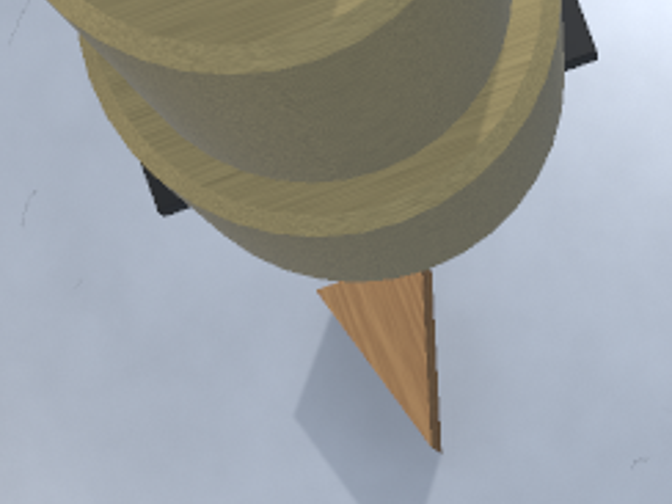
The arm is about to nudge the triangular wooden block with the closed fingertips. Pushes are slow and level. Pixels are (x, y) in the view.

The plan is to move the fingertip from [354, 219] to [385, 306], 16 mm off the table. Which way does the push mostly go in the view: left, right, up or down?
down

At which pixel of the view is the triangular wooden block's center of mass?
[395, 337]

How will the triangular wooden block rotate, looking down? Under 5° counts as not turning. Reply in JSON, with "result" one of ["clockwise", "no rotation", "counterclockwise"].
{"result": "no rotation"}
